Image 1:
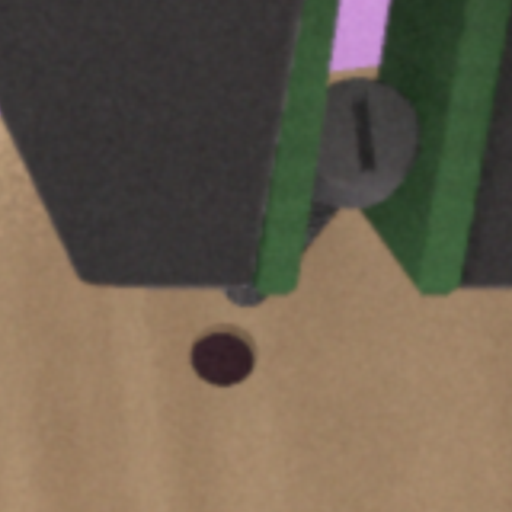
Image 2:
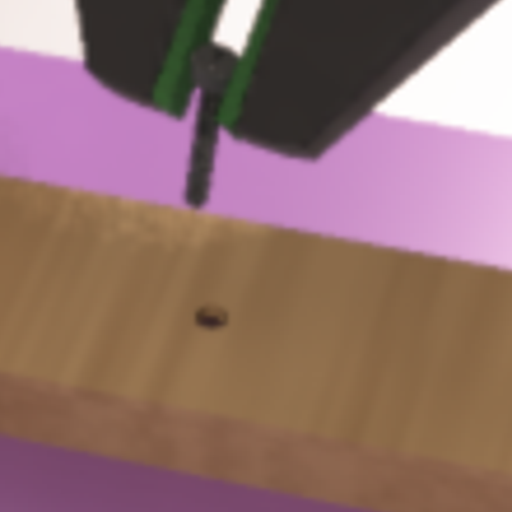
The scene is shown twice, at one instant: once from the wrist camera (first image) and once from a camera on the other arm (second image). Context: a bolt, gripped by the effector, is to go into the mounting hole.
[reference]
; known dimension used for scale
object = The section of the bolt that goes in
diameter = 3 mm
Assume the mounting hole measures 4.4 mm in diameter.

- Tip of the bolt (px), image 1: [245, 283]
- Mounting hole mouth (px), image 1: [223, 354]
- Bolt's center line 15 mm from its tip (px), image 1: [319, 189]
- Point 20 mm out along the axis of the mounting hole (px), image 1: [256, 249]
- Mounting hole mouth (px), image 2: [211, 317]
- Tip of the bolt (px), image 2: [195, 200]
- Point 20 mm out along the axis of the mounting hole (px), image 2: [209, 196]
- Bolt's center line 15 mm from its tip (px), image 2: [210, 107]
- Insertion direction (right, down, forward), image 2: [0.01, 0.66, 0.75]
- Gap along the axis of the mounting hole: 21 mm
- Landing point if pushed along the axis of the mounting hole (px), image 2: [199, 328]
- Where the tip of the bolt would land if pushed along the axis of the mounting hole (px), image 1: [212, 390]

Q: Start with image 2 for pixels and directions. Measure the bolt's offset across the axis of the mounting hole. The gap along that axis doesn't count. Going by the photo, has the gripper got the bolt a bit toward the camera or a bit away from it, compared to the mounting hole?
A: A bit toward the camera, 2 mm.

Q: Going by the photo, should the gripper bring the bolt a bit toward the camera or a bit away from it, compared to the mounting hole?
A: A bit away from the camera, 2 mm.

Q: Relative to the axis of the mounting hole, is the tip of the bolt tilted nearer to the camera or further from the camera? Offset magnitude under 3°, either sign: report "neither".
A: Further

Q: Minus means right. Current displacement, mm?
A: 2 mm

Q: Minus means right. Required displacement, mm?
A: -2 mm

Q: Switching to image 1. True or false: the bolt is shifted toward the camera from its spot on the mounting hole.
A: True

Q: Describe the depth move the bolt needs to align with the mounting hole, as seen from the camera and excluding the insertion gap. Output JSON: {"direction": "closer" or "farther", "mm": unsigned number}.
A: {"direction": "farther", "mm": 3}

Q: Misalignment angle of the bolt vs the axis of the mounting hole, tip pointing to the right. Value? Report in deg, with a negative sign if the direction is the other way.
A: -8

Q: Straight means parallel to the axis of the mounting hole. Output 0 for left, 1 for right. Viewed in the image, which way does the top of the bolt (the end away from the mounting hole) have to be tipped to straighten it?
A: 0
